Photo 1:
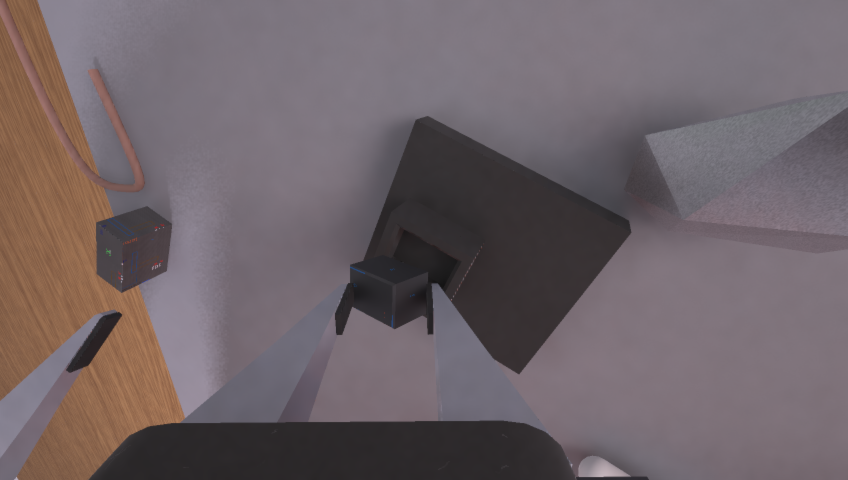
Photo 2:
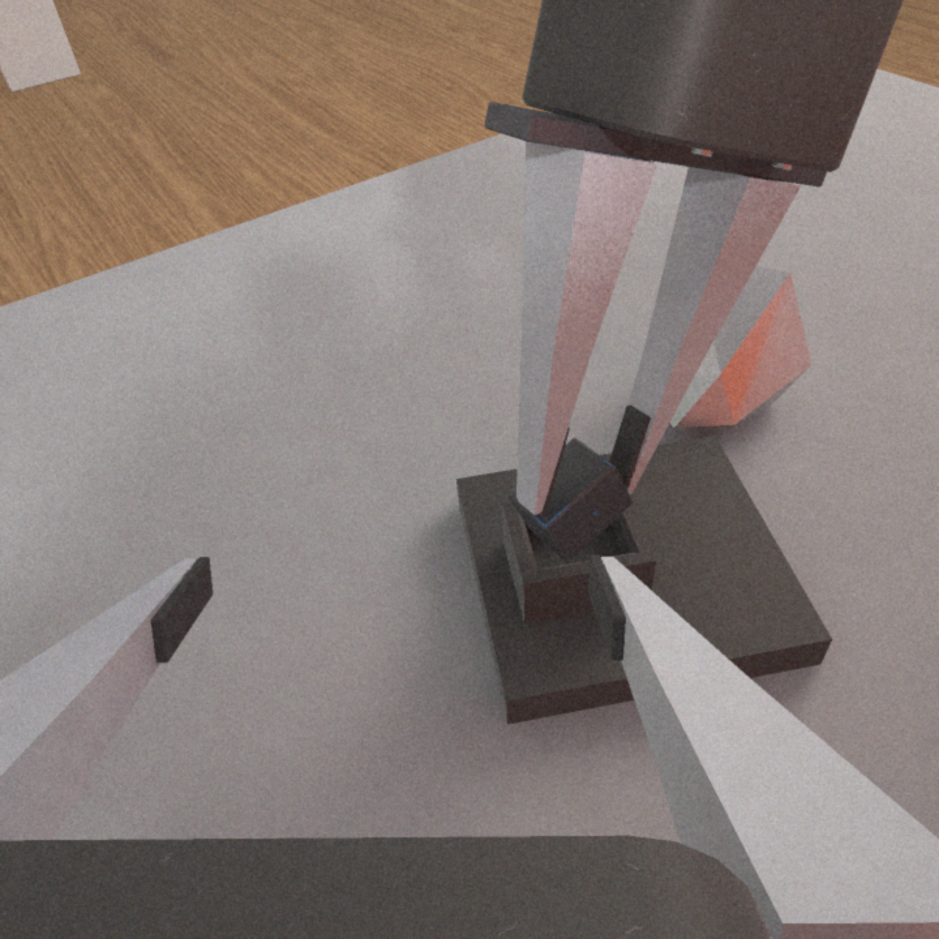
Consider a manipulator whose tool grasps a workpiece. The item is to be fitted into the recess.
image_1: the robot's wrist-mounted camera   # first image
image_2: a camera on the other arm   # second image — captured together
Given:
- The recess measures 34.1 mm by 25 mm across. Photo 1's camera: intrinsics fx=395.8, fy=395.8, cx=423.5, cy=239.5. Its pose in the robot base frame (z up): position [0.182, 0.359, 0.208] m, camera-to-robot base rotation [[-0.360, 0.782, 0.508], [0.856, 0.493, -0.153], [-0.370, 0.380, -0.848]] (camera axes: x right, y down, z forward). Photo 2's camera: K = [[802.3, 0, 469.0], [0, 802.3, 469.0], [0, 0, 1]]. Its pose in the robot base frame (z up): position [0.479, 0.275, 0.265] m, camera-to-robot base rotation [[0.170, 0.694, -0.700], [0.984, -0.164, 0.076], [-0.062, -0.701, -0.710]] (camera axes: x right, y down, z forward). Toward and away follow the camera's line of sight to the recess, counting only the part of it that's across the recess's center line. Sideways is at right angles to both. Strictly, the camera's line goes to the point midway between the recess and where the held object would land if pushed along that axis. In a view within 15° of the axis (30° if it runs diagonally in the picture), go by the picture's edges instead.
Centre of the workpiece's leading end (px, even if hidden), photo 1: [405, 282]
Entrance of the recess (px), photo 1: [418, 263]
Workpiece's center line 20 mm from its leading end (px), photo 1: [374, 294]
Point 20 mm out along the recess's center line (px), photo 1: [402, 282]
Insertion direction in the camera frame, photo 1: [0.37, -0.38, 0.85]
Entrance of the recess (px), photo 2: [576, 531]
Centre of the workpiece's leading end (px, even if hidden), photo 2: [581, 518]
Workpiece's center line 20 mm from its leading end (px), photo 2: [562, 485]
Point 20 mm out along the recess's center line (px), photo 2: [577, 493]
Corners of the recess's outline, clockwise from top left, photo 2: [522, 513], [611, 498], [632, 549], [538, 565]
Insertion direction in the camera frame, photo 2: [0.06, 0.70, 0.71]
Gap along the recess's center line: 12.9 mm
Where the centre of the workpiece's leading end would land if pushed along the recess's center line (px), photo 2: [580, 541]
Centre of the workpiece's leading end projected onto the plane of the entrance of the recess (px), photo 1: [415, 271]
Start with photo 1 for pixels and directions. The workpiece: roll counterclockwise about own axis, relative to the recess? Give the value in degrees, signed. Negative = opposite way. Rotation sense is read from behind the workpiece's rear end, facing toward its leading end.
+24
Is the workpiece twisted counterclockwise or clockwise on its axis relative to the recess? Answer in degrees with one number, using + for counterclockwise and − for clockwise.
+24
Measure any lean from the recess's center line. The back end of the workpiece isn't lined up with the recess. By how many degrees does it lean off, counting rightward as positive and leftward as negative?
-20°
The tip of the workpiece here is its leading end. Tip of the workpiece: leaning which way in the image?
Right
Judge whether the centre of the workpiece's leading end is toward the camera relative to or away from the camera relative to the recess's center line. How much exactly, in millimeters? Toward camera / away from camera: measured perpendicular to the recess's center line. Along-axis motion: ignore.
Away, 4.9 mm
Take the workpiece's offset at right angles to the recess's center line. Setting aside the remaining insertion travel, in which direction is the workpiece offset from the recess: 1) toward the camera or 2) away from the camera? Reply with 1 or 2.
2
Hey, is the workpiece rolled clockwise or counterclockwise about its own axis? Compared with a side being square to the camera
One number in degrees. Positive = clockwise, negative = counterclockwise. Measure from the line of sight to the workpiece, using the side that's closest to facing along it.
+32
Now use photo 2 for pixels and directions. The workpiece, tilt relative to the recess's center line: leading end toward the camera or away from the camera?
Away
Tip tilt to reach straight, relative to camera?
8° toward the camera.
